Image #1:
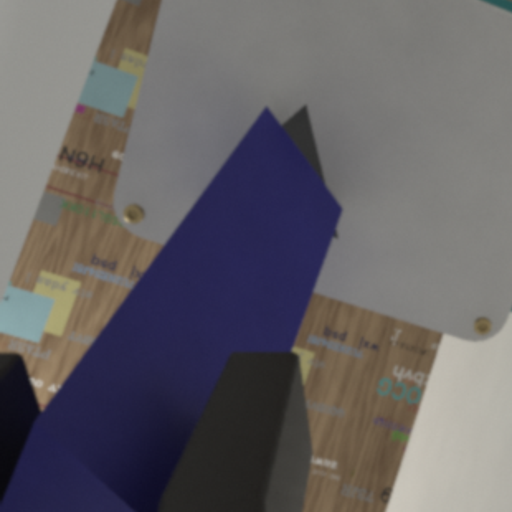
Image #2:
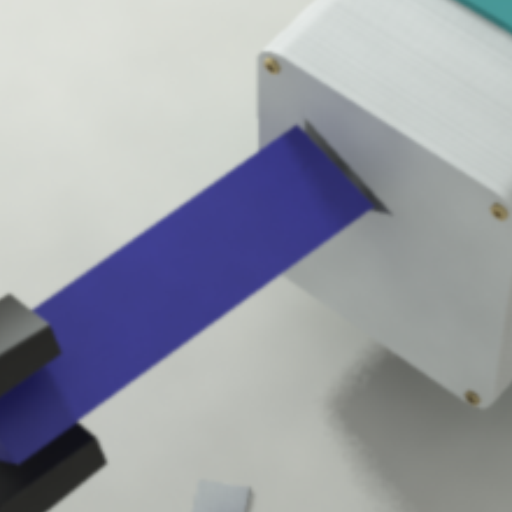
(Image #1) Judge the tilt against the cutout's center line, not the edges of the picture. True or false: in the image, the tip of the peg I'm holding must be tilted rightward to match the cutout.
False
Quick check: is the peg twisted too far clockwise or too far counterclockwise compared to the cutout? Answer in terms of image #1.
counterclockwise
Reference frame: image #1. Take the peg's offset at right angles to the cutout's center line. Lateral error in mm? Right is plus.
-0.9 mm
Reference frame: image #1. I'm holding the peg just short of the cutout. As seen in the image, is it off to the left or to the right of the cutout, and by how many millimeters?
To the left, 0.9 mm
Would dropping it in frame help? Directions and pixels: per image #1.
Yes
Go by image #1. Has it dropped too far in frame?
No
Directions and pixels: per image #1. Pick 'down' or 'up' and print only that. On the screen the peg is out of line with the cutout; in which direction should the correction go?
down
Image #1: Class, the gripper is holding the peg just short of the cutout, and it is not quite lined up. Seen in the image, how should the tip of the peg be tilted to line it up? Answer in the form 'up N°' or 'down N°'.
down 10°
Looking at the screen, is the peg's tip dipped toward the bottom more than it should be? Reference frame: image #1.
No
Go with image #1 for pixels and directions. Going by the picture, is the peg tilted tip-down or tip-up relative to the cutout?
tip-up
